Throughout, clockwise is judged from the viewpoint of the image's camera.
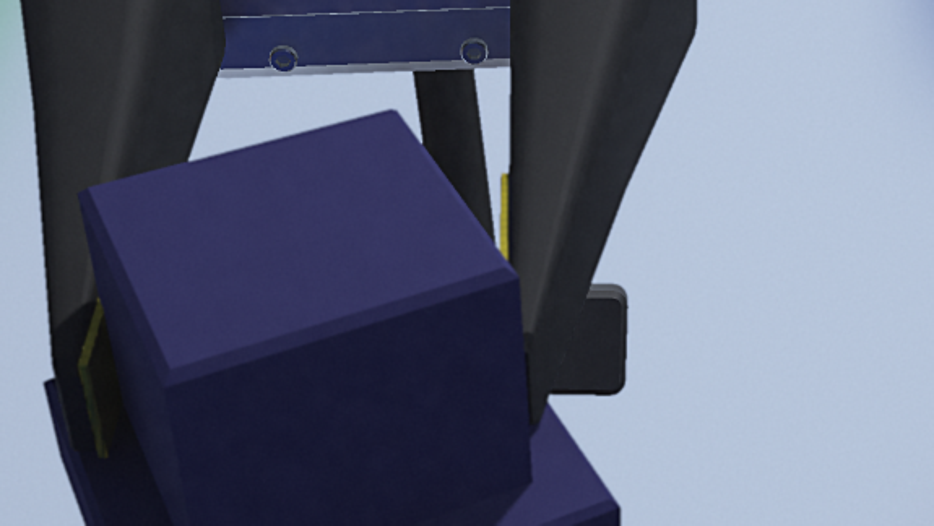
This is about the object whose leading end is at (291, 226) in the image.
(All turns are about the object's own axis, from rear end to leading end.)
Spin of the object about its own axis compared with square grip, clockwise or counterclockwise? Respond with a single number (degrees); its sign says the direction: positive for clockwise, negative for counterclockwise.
-23
